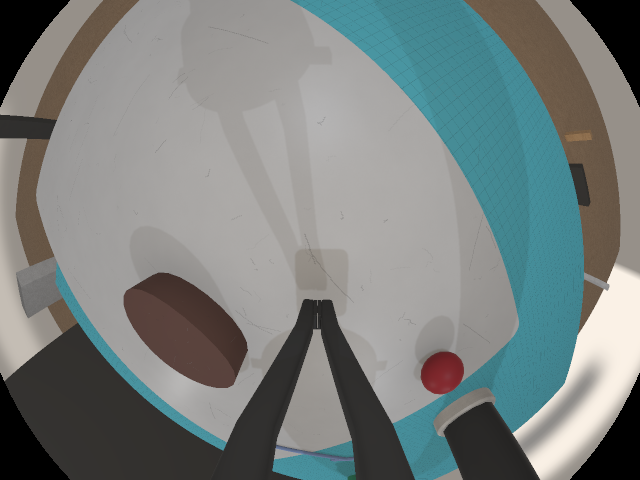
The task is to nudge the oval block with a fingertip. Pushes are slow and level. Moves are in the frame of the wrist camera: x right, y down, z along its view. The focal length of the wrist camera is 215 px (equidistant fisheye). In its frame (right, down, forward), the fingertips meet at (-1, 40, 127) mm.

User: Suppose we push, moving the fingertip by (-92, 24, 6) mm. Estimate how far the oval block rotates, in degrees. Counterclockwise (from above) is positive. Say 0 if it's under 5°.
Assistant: 0
